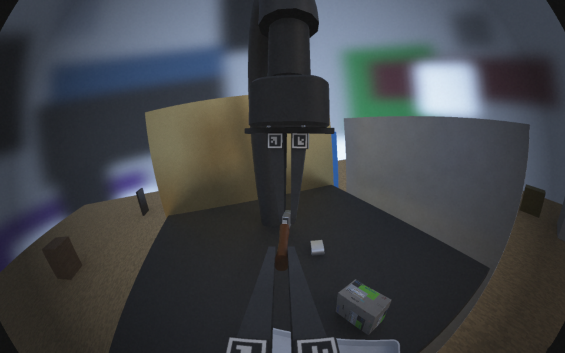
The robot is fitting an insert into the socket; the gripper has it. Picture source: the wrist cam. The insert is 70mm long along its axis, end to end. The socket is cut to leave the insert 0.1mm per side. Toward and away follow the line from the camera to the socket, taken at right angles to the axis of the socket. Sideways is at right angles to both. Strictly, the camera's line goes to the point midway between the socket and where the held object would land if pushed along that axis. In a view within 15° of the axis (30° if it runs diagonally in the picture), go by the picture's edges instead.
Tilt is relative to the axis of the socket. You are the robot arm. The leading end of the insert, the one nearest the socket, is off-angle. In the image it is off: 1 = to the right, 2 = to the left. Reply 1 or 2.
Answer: 2
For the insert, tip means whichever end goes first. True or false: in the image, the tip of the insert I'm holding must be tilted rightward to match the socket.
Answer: True
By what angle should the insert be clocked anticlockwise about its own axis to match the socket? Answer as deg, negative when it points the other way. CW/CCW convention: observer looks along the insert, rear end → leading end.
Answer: 0
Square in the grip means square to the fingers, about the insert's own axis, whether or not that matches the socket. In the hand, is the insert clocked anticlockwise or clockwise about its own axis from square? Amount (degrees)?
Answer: 0 deg
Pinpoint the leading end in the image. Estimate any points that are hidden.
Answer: [284, 225]
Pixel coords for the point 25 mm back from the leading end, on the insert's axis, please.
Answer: [283, 235]
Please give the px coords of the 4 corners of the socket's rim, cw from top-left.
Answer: [283, 218], [288, 218], [287, 228], [283, 228]
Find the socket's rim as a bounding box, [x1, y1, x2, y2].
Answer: [283, 218, 288, 228]
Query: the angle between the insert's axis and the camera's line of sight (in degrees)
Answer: 24 deg
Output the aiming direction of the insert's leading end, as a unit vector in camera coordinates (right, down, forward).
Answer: [0.05, -0.18, 0.98]
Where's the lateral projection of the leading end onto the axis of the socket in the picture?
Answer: [284, 225]
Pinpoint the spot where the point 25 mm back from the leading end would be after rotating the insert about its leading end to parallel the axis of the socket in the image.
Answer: [280, 235]
